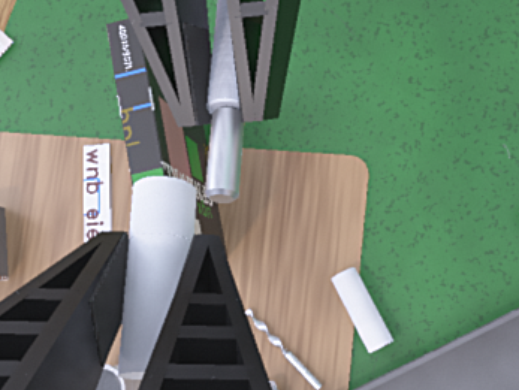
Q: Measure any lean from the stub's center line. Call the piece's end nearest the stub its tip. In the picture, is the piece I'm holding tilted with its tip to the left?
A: Yes
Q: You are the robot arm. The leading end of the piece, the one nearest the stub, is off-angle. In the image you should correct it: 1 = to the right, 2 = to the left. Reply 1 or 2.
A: 1
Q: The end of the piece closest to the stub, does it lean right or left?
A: It leans left.
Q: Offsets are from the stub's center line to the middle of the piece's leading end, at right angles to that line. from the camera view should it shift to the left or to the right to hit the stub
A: to the right
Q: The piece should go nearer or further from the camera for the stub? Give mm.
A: Further, 10.4 mm.
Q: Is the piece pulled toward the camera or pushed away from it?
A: pulled
